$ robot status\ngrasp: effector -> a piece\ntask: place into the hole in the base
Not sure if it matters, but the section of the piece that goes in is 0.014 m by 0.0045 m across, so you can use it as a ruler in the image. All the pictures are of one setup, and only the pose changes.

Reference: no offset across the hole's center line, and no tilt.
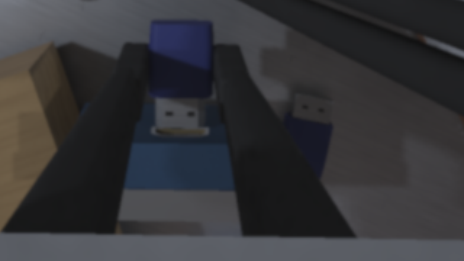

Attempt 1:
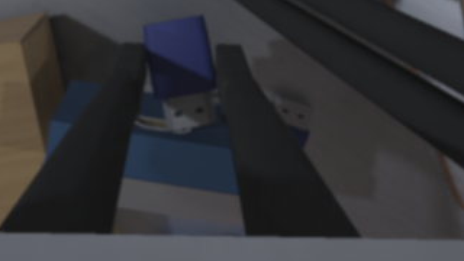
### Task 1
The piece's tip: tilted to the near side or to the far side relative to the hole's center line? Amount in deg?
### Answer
near side, 11°

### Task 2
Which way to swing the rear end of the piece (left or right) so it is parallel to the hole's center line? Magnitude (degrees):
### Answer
right, 20°

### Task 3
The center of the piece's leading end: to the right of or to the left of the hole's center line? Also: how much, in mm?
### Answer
right, 8.3 mm

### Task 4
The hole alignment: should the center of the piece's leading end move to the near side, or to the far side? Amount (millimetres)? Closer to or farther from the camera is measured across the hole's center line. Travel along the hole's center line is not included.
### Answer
far side, 3.1 mm

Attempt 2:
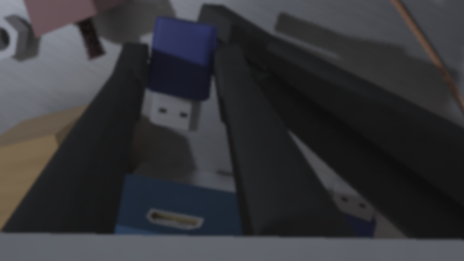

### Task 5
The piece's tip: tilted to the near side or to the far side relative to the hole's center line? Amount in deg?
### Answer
near side, 4°

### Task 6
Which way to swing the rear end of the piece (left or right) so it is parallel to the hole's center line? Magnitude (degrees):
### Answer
left, 6°

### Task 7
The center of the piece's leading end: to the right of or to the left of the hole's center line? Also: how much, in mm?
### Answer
left, 0.8 mm

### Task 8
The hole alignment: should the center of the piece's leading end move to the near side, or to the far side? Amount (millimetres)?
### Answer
far side, 3.4 mm
